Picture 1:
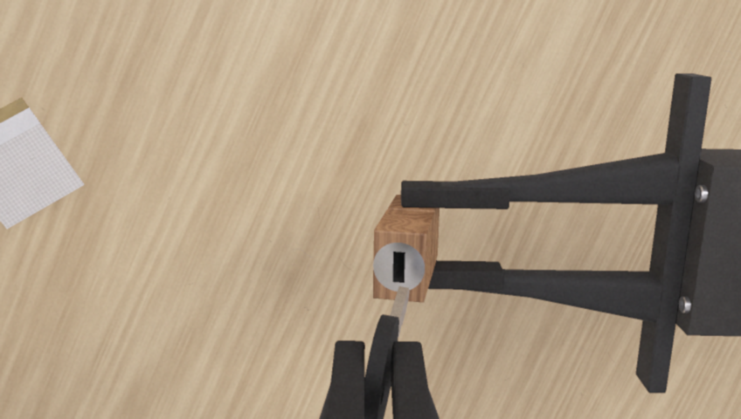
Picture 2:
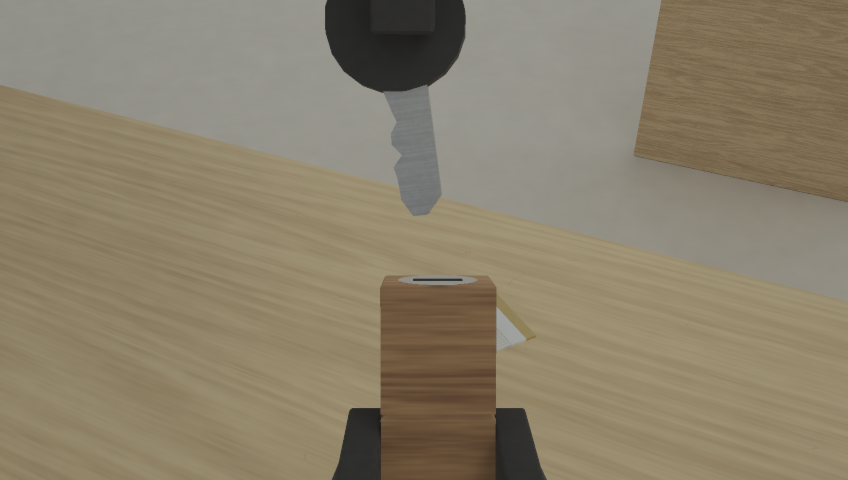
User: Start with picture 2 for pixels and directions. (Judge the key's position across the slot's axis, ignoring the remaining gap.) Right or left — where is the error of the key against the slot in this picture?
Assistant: Left
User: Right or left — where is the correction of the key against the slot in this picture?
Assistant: Right
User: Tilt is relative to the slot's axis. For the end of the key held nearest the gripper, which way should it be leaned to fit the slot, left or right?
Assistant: right
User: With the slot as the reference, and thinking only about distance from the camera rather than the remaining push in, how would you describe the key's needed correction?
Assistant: Further from the camera
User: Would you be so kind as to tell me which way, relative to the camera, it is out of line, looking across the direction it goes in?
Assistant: Toward the camera
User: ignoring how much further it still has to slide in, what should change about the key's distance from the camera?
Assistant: make it farther
